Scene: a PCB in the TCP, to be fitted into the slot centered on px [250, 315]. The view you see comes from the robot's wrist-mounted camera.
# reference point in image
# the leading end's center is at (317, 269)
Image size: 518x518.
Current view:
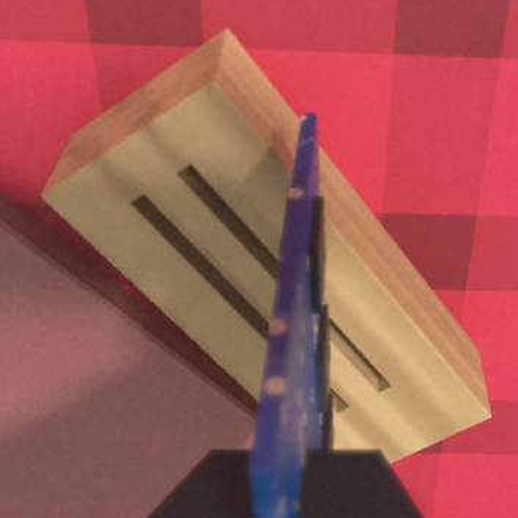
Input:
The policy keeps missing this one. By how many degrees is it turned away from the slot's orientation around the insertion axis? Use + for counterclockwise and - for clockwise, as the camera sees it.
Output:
-33°

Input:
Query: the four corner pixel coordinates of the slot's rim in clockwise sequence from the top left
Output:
(129, 203), (144, 193), (350, 406), (337, 413)

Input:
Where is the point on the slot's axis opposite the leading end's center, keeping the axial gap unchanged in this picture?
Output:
(249, 324)

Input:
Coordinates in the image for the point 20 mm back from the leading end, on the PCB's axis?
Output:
(307, 386)

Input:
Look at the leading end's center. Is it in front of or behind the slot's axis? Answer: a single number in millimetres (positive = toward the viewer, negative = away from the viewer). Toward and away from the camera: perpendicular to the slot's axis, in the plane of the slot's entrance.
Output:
9.4

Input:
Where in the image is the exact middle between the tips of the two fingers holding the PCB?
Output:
(300, 494)

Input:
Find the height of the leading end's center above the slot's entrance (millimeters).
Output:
1.9

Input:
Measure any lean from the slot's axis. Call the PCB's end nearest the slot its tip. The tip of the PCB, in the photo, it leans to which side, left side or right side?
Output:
right

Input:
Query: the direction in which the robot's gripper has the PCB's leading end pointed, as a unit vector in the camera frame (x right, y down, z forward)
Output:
[0.00, -0.62, 0.78]

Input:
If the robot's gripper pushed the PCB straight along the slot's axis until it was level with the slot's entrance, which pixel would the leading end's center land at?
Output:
(318, 260)
